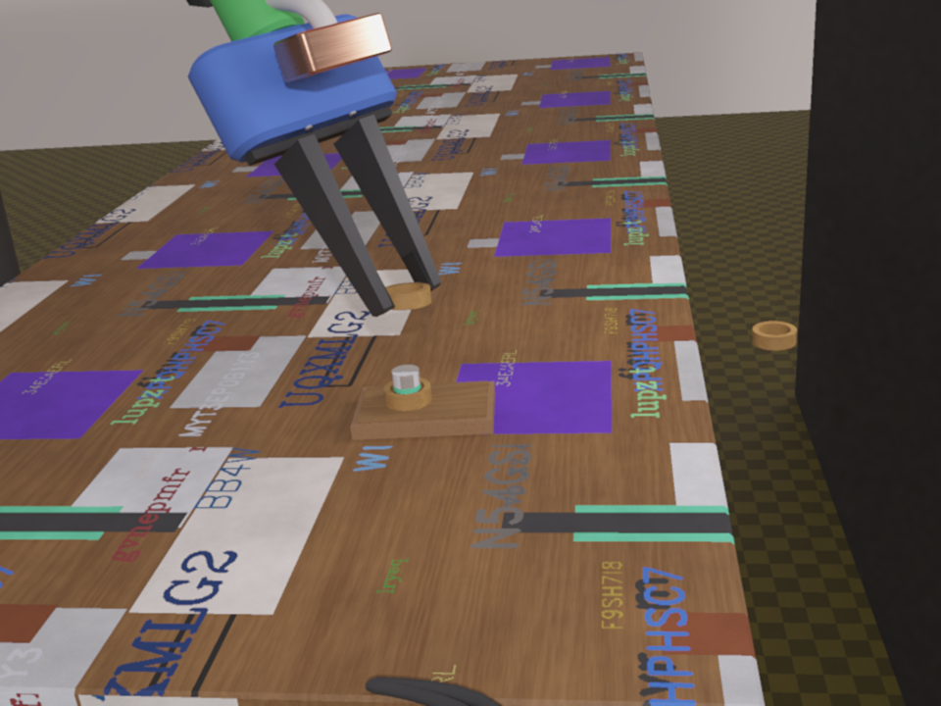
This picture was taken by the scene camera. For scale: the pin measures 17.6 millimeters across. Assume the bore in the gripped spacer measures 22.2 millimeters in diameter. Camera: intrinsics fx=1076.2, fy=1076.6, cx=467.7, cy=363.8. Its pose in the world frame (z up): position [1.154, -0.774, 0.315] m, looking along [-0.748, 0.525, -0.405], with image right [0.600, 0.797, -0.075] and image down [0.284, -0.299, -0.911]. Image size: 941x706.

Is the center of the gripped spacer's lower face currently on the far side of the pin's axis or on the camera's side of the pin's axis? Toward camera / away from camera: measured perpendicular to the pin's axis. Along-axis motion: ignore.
camera's side

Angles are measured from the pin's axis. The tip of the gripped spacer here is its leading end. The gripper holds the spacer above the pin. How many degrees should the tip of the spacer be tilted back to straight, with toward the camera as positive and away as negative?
-7°

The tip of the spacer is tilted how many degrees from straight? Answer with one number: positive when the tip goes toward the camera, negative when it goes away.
+7°

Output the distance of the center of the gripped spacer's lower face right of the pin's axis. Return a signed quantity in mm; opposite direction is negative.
5.5

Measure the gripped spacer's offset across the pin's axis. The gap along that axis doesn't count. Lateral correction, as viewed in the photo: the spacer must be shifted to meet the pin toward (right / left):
Left

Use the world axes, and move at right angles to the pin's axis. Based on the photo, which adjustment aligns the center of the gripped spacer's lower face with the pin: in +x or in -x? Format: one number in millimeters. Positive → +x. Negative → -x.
-8.1

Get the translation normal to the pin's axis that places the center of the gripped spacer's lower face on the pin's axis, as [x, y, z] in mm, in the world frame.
[-8.1, -1.4, 0.0]

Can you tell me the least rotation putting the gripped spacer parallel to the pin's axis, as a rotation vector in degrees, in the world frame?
[4, 5, 0]
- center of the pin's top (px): (405, 370)
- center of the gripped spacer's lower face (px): (407, 304)
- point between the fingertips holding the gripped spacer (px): (408, 301)
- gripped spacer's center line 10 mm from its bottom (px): (405, 288)
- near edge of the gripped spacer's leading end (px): (407, 310)
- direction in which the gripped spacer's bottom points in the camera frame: [0.07, 0.95, 0.30]

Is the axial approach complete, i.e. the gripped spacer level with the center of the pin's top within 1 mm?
no
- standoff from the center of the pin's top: 47.2 mm
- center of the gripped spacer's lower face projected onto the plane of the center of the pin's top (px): (414, 373)
